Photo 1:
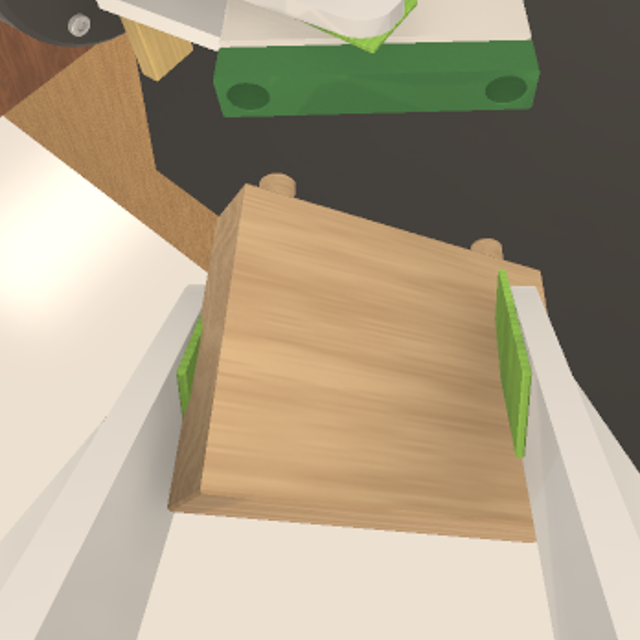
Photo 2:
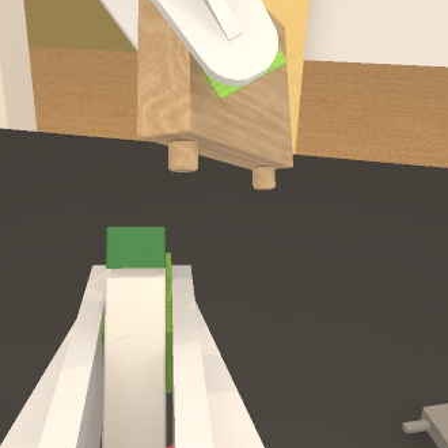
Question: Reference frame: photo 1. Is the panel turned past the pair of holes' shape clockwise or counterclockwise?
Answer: clockwise

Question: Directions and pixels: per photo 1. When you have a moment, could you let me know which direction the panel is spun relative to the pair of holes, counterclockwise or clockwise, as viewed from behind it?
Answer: Clockwise

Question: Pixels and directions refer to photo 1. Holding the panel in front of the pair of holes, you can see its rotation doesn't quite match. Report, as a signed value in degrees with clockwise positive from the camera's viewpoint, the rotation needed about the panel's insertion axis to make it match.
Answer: -32 degrees

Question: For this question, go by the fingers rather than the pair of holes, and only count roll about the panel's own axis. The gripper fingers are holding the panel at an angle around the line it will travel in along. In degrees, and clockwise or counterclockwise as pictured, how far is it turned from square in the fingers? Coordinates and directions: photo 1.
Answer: 32 degrees, clockwise

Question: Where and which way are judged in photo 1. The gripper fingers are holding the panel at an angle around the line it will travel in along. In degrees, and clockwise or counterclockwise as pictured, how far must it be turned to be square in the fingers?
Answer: 32 degrees, counterclockwise

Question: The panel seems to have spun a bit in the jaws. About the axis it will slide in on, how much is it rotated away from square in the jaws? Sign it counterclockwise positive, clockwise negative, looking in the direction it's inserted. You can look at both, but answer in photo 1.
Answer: -32°

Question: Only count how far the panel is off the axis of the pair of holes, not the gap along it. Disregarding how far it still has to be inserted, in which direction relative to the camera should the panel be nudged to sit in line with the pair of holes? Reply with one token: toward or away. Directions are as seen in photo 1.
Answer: toward

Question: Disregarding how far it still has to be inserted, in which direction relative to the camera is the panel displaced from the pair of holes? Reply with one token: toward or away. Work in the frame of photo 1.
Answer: away

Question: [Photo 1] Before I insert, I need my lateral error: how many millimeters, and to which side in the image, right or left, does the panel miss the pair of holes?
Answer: 1.3 mm, right

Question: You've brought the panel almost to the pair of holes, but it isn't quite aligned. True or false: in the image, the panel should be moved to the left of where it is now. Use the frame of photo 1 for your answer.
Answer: True

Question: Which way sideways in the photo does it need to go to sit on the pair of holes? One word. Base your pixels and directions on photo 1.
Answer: left
